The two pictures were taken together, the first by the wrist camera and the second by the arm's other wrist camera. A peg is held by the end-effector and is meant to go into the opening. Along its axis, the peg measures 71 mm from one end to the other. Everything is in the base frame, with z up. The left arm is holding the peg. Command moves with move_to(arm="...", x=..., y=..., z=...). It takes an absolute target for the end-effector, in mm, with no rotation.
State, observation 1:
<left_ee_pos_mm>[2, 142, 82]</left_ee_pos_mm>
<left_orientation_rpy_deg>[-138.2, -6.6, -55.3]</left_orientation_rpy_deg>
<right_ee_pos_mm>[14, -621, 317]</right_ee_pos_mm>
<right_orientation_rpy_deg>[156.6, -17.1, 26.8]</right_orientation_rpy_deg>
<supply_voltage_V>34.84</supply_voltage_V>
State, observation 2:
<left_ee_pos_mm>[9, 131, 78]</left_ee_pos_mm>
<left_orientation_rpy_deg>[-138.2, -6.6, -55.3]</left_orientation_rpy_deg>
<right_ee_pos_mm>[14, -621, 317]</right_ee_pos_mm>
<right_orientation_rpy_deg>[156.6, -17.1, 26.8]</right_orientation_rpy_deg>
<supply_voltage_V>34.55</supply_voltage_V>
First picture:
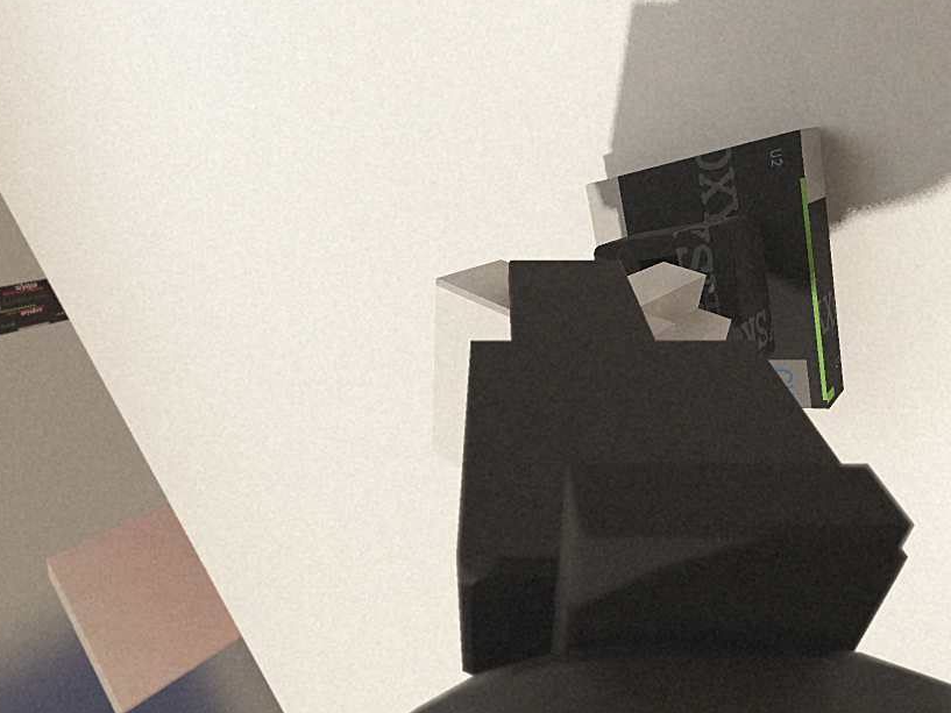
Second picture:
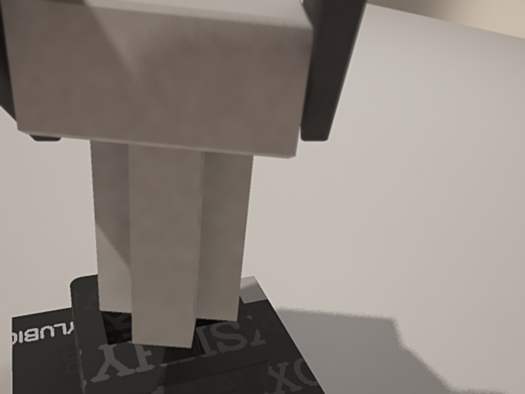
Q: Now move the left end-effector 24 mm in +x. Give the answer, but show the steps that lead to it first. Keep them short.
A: Now at [9, 131, 78]
Move by [24, 0, 0]
x: 9 + 24 = 33
y: 131 + 0 = 131
z: 78 + 0 = 78
So: move_to(arm="left", x=33, y=131, z=78)
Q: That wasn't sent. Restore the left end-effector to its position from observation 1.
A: move_to(arm="left", x=2, y=142, z=82)
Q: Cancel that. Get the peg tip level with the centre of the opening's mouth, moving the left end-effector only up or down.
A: move_to(arm="left", x=9, y=131, z=64)
